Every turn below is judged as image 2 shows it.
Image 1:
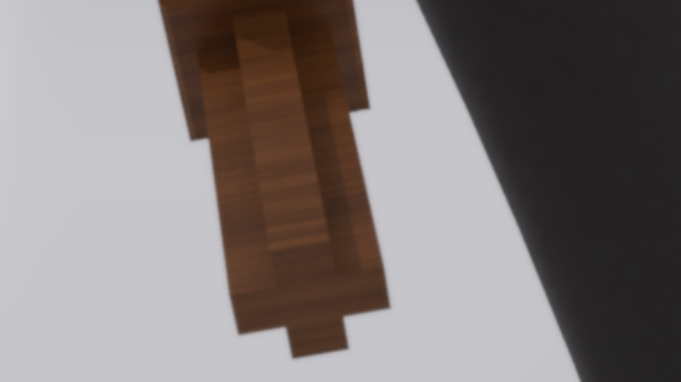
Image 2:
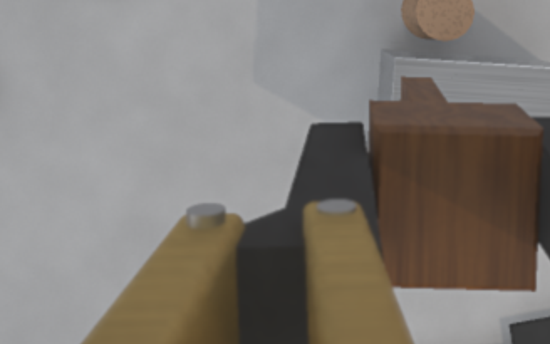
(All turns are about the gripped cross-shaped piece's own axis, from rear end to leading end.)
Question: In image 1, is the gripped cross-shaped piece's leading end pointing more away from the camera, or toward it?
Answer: Toward
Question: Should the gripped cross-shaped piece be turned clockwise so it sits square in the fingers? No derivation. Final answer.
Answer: No
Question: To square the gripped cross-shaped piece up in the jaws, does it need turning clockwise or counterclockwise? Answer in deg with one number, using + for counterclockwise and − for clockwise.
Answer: 3.0
